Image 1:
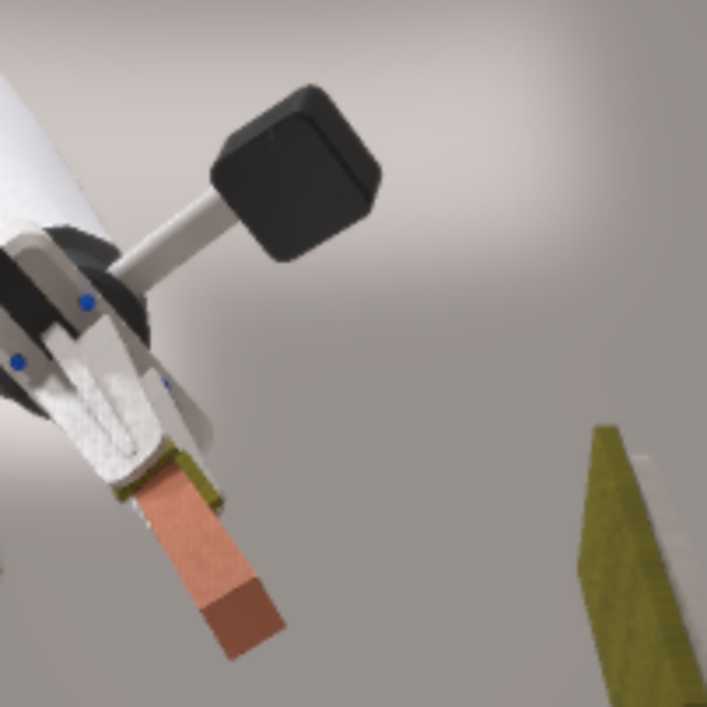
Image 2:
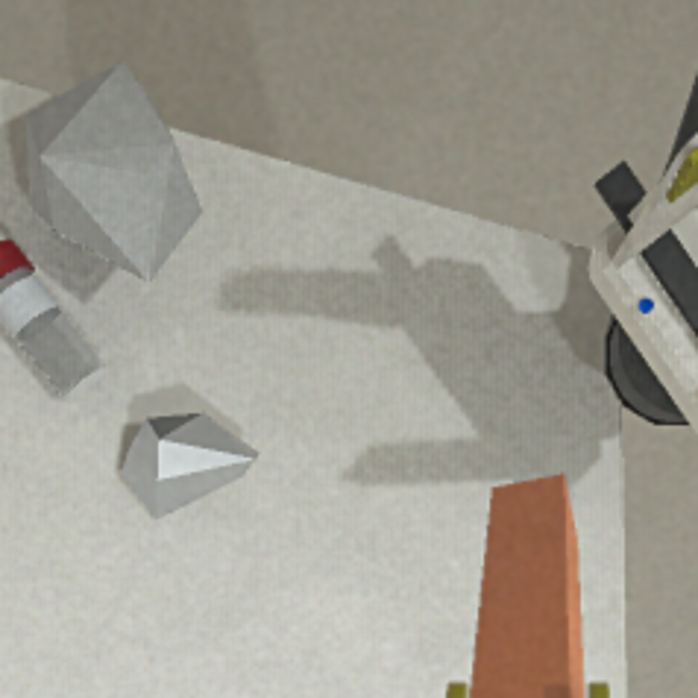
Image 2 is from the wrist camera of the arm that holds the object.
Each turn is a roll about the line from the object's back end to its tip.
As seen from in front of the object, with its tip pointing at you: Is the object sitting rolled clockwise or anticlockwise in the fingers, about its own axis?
clockwise

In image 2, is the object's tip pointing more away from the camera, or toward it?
away
